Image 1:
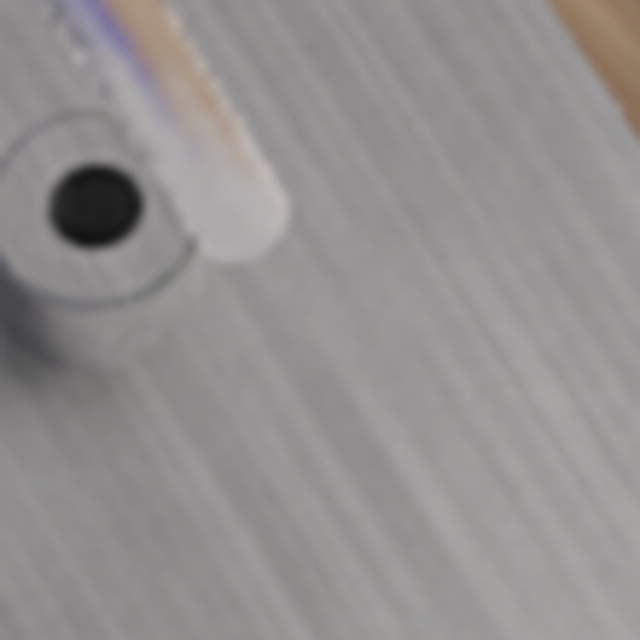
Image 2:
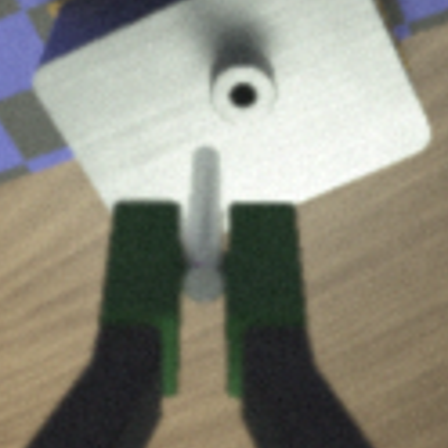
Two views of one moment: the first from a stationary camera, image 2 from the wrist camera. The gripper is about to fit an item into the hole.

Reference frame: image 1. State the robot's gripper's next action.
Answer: Swing the item's tail end 17 degrees to the right and 2 degrees further from the camera, pivoting on its tip. Shift the item 8 mm to the left and 6 mm further from the camera. Then push it straight in.
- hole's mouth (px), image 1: (95, 206)
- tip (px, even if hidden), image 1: (243, 221)
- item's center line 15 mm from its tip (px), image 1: (166, 100)
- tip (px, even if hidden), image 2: (206, 158)
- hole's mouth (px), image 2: (243, 95)
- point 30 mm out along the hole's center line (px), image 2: (248, 178)
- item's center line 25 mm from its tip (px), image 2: (205, 190)
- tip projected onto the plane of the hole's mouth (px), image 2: (206, 131)
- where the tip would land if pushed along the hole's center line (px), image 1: (234, 306)
